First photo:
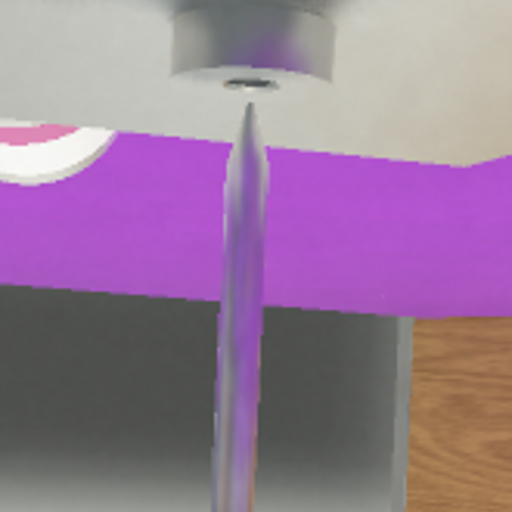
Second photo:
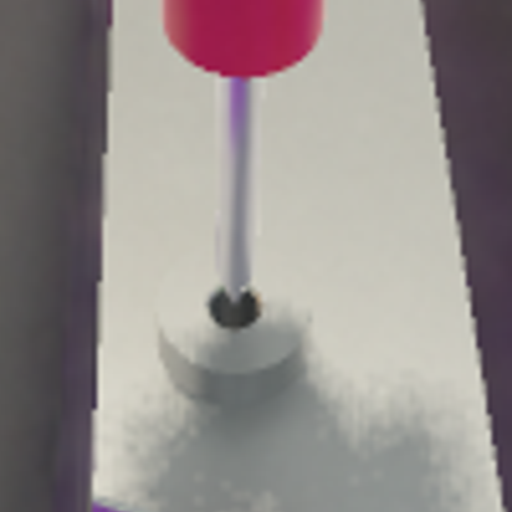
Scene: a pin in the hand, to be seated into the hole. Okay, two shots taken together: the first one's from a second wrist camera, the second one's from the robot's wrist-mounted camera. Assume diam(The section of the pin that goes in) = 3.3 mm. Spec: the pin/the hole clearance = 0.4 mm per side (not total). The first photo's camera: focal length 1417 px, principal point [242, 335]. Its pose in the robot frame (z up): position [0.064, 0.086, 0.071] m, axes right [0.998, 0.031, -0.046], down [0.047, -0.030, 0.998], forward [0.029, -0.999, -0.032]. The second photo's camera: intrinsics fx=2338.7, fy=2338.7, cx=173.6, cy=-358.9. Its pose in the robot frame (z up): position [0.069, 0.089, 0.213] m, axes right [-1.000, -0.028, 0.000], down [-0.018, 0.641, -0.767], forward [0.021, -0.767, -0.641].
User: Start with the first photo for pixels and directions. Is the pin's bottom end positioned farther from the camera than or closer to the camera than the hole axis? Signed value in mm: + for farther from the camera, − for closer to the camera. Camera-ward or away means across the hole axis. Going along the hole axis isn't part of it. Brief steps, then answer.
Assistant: The first photo: tip at [250, 102], hole at [251, 85]
The second photo: tip at [234, 302], hole at [234, 305]
Let g be the gap along the axis, d the offset away from the first photo's camera, and s the offset to the right in the first photo
s ≈ 0.0 mm
In the first photo it looks 1.3 mm out along the axis: 0.98 g + 0.2 d = 1.3
In the second photo it looks 0.2 mm out along the axis: 0.56 g + 0.83 d - 0.04 s = 0.2
Solving: g = 1.5 mm, d = -0.8 mm
=> -0.8
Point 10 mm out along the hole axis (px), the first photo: [245, 213]
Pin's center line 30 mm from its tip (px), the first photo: [232, 491]
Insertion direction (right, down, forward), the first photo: [0.05, -1.00, 0.03]
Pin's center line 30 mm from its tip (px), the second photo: [241, 63]
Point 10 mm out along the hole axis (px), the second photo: [236, 231]
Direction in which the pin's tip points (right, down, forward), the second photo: [0.00, 0.77, 0.64]
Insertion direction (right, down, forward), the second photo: [0.00, 0.77, 0.64]
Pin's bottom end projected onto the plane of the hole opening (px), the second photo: [234, 312]
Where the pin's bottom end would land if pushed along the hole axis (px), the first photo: [251, 83]
